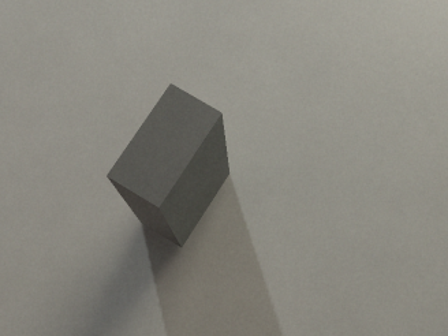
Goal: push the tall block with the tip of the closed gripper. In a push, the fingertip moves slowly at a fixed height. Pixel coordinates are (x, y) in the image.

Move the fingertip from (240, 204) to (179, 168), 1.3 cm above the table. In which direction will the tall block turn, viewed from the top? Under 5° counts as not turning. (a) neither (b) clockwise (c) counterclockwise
c
